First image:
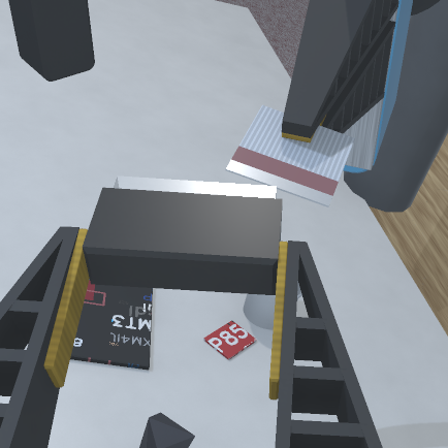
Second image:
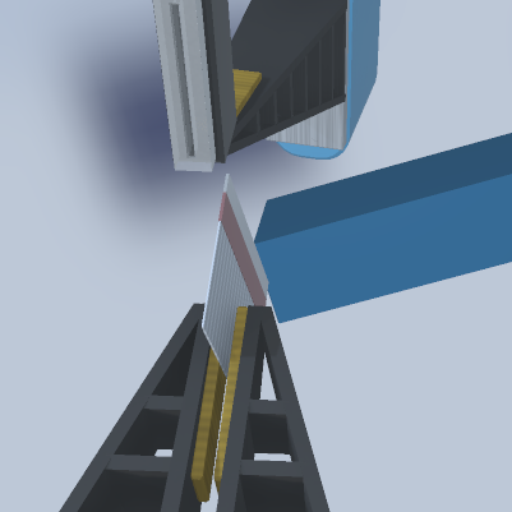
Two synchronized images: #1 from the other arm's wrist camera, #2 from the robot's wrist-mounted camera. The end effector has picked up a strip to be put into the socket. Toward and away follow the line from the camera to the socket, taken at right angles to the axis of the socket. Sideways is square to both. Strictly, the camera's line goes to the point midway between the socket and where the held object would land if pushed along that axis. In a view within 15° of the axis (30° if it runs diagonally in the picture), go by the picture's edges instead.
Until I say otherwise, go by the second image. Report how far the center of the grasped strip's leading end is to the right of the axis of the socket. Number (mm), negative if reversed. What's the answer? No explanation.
16.9
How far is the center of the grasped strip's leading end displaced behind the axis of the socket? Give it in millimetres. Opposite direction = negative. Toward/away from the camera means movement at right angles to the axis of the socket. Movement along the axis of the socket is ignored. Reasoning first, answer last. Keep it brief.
The second image: leading end at (248,231), socket at (183,85)
The first image: leading end at (277,188), socket at (197,194)
Let g be the gap along the axis, d the offset away from the second image's camera, and s the offset to the right in the second image
s ≈ 16.9 mm
In the second image it looks 17.2 mm out along the axis: 0.47 g + 0.88 d - 0.1 s = 17.2
In the first image it looks 18.2 mm across the axis (right is positive): 0.86 d + 0.5 s = 18.2
Solving: g = 19.0 mm, d = 11.3 mm
So: 11.3
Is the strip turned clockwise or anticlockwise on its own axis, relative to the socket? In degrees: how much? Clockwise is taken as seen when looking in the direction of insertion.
10 deg anticlockwise
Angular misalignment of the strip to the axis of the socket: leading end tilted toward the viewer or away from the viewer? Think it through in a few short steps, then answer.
If it were straight, the strip would be seen about 35° from end-on
It's seen about 48° from end-on
Its back end leans 48 - 35 = 13° away from the viewer, so its leading end points toward the viewer
So: Toward
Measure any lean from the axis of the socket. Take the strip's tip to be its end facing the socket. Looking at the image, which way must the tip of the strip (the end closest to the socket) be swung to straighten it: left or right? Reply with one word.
right
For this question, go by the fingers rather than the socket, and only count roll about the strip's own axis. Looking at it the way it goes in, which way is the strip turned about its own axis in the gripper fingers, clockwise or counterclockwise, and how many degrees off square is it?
10° counterclockwise
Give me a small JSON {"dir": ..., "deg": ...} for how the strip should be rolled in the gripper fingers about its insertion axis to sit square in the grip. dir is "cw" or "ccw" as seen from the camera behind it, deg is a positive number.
{"dir": "cw", "deg": 10}
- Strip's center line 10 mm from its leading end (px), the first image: (288,164)
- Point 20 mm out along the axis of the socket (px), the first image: (209,138)
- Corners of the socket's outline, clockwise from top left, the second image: (171,5), (178,6), (194,156), (188,156)
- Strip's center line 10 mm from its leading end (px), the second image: (242,277)
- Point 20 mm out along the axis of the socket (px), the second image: (161,143)
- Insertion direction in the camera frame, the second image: [0.01, -0.69, 0.72]
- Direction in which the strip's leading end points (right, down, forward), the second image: [0.02, -0.84, 0.54]
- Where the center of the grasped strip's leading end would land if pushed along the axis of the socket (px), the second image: (261,172)
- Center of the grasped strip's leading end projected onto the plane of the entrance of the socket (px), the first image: (272,242)
